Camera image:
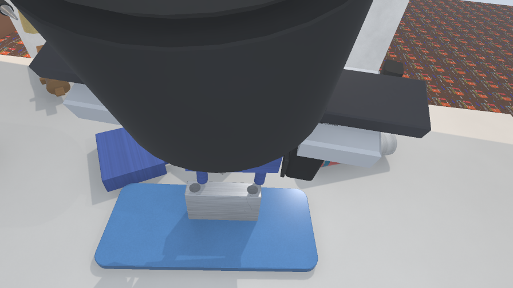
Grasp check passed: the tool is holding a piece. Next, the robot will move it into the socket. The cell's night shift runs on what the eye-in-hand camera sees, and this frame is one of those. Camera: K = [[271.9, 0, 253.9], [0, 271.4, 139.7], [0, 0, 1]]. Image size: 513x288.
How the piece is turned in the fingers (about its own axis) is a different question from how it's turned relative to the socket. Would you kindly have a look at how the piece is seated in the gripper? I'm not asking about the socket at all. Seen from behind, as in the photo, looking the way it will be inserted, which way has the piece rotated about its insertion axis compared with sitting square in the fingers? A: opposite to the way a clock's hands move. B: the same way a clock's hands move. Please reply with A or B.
A
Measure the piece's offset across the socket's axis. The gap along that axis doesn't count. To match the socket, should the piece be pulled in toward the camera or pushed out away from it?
Pulled in
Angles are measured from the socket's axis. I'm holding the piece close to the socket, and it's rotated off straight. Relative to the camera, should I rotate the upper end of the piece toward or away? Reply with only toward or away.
away
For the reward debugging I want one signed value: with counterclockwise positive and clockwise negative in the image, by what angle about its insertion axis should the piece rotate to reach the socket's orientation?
-3°
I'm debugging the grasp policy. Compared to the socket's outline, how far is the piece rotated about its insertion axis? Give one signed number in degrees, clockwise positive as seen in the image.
-3°
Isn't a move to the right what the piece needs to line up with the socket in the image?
No
